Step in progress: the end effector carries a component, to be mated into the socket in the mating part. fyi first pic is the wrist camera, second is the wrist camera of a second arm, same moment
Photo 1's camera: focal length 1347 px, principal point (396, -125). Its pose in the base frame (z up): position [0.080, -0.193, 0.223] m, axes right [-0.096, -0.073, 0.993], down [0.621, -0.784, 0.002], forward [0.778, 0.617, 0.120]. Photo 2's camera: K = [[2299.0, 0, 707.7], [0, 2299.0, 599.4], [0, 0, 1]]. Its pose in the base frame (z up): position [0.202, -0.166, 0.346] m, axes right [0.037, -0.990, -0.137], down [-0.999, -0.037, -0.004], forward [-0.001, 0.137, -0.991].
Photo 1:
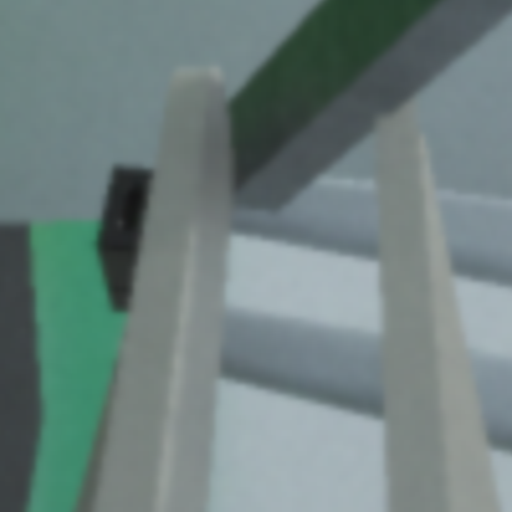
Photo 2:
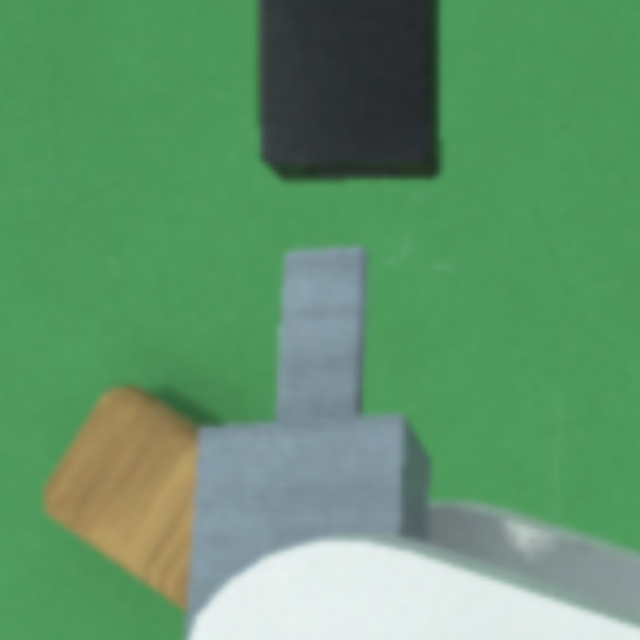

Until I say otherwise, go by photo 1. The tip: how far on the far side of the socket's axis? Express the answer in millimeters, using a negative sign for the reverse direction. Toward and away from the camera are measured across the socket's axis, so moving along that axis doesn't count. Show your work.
Photo 1: tip at (213, 193), socket at (131, 207)
Photo 2: tip at (326, 252), socket at (352, 171)
Let g be the gap along the axis, d the offset away from photo 1's camera, and s the offset to the right in photo 1
s ≈ 9.3 mm
In photo 1 it looks -0.6 mm out along the axis: 0.38 g + 0.92 d - 0.07 s = -0.6
In photo 2 it looks 4.5 mm out along the axis: 0.98 g + 0.07 d - 0.17 s = 4.5
Solving: g = 6.4 mm, d = -2.6 mm
Final answer: -2.6

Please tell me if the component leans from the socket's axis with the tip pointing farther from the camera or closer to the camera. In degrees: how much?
6° farther

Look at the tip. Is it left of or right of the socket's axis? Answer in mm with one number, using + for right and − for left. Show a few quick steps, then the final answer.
Tip at (213, 193), socket at (131, 207)
Gap along the axis ≈ 6.3 mm
Pushed straight in, it lands at (214, 215)
Its miss has a component of 82.4 px right
Scale that way ≈ 8.83 px/mm
Offset = 82.4 / 8.83 = 9.3 mm
Final answer: 9.3

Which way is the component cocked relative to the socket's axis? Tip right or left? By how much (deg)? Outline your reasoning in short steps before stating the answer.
Tip at (213, 193)
30 mm back along its center line: (320, 90)
If it were straight, that would be at (208, 68)
The difference has a component of 108.6 px right
At about 10.64 px/mm, that's 108.6 / 10.64 = 10.2 mm
Its tail end leans asin(10.2 / 30) = 20° that way, so its tip points left
Final answer: 20° left
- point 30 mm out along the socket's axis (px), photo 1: (110, 89)
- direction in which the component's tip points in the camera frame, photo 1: [-0.44, 0.50, 0.75]
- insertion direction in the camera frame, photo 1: [-0.09, 0.58, 0.81]
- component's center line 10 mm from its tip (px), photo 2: (318, 413)
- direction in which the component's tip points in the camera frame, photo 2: [-0.02, -0.94, 0.35]
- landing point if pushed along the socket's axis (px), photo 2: (324, 139)
